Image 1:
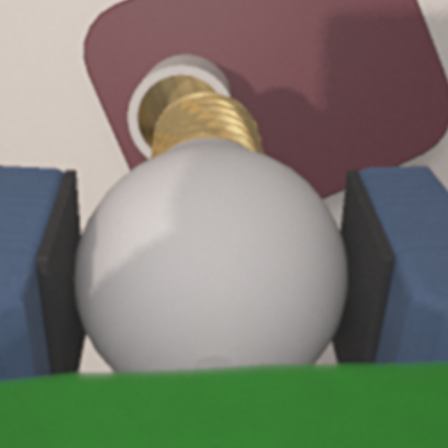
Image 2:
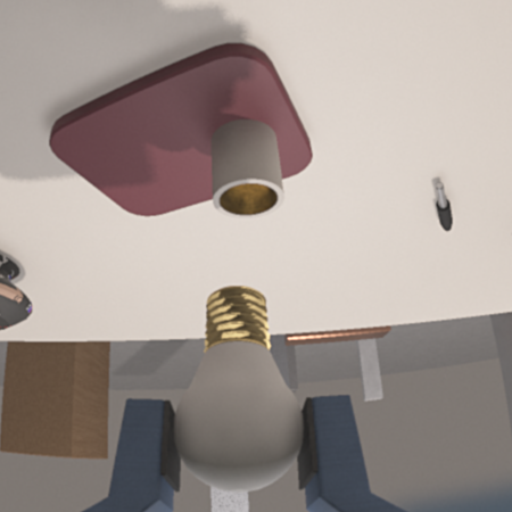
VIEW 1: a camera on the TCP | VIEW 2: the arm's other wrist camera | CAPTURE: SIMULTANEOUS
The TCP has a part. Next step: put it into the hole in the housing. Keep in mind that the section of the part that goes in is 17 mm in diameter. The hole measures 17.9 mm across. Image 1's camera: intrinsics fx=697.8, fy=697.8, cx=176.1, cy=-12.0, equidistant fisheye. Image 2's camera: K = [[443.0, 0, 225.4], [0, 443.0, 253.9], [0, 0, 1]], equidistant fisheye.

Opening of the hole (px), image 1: (181, 118)
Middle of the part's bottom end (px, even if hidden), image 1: (205, 138)
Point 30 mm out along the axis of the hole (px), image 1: (172, 152)
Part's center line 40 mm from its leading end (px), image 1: (211, 300)
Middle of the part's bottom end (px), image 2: (236, 301)
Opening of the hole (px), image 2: (248, 200)
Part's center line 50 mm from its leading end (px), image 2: (239, 486)
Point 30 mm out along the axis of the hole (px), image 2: (255, 294)
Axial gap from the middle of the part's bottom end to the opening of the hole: 31 mm
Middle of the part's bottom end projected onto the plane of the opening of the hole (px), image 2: (231, 205)
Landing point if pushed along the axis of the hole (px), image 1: (207, 105)

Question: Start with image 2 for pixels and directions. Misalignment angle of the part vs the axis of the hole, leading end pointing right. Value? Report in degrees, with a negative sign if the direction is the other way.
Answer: 1

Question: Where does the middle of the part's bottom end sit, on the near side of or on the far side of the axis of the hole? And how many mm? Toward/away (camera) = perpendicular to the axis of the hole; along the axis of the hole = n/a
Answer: Far side, 2 mm

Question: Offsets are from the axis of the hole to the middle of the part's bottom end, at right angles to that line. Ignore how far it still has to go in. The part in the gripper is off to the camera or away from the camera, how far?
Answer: Away from the camera, 2 mm.

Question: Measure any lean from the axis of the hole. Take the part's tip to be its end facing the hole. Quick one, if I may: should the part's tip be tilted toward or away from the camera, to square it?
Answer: Toward

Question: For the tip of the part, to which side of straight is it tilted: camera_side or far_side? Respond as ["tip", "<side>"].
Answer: ["tip", "far_side"]

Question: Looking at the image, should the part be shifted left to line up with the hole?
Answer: No

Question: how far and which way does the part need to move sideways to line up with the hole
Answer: 5 mm right
